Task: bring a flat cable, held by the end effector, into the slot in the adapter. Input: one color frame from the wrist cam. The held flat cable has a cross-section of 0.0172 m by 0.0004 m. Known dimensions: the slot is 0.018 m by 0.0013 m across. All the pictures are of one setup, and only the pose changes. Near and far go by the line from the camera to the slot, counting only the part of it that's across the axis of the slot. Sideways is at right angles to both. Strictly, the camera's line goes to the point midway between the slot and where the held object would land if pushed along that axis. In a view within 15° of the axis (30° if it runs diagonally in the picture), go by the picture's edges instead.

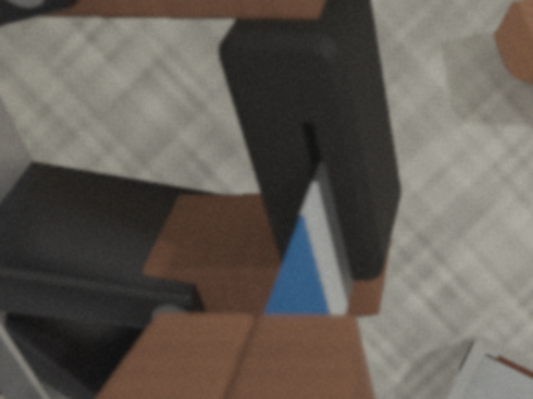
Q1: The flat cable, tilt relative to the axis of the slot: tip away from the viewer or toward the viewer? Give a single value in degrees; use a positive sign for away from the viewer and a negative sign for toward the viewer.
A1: 0
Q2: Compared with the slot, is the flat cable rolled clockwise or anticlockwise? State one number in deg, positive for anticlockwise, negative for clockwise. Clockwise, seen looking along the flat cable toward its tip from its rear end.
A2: 0
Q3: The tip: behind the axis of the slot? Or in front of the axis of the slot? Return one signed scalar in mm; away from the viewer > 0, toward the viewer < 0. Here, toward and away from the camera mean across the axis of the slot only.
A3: +3.0
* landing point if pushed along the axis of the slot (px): [338, 226]

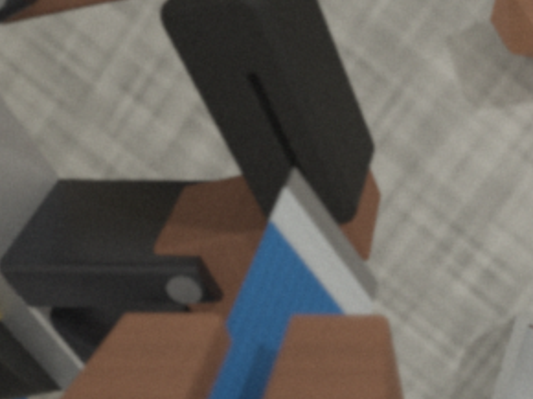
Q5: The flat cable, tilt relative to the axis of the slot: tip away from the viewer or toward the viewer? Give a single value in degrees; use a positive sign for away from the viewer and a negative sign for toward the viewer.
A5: -1
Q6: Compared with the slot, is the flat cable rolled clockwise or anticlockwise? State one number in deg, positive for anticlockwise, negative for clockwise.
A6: +11
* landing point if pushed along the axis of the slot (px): [354, 176]

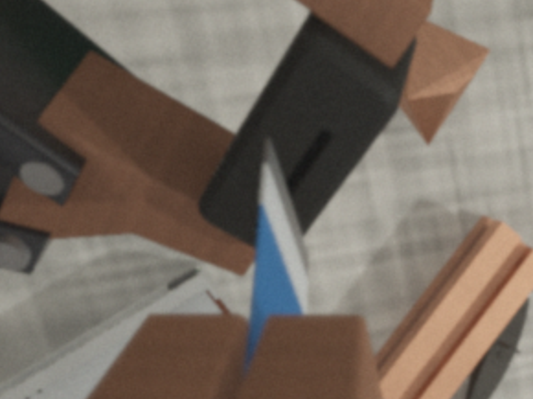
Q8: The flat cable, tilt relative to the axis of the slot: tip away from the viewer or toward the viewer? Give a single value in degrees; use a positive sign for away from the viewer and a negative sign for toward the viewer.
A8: -3
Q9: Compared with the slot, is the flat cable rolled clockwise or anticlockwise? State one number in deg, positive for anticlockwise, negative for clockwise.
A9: +40
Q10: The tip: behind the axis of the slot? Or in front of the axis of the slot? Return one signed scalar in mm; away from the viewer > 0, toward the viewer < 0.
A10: -3.3
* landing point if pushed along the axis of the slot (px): [303, 165]

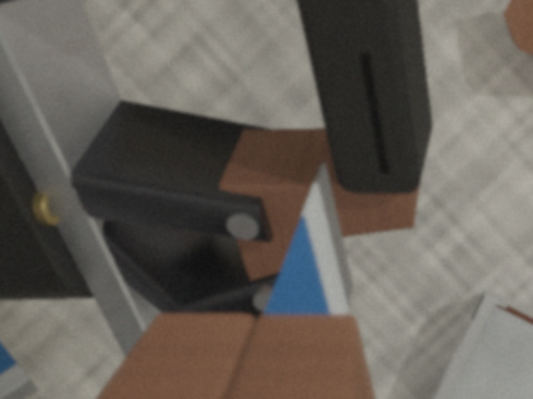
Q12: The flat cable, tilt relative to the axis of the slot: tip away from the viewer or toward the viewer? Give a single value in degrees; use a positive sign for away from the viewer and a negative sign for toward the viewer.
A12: 0
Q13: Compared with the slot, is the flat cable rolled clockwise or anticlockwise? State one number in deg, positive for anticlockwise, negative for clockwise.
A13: 0
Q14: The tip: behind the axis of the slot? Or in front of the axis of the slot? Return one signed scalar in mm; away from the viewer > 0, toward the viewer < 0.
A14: 0.0
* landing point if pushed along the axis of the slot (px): [374, 118]

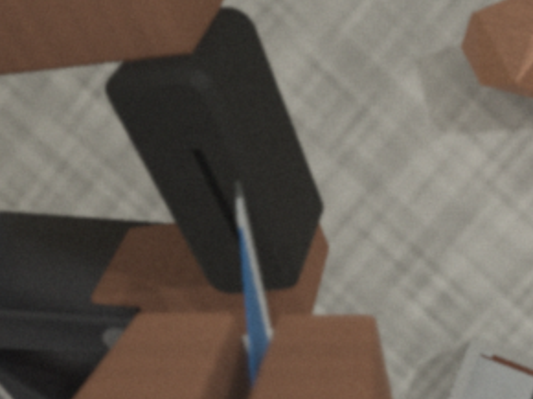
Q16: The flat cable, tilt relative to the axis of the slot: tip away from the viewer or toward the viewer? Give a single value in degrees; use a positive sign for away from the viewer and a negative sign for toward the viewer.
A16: +14
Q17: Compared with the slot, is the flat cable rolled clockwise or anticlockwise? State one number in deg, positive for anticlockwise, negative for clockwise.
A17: -11
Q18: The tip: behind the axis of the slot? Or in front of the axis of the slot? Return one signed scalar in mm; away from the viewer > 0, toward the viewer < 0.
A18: -3.2
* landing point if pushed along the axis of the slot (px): [268, 213]

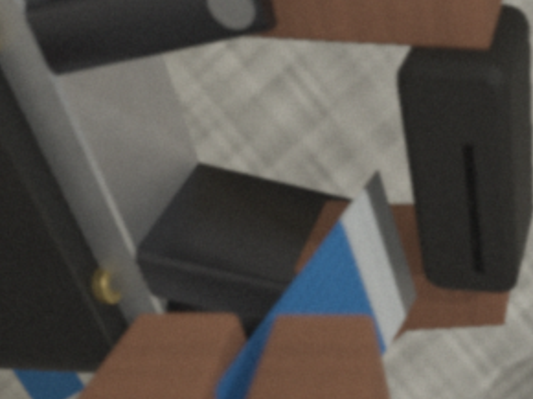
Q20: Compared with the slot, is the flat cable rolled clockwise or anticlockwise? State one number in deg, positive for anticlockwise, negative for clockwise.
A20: +7
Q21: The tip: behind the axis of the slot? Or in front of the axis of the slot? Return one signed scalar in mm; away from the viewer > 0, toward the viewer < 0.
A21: +3.4
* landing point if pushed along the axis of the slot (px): [407, 213]
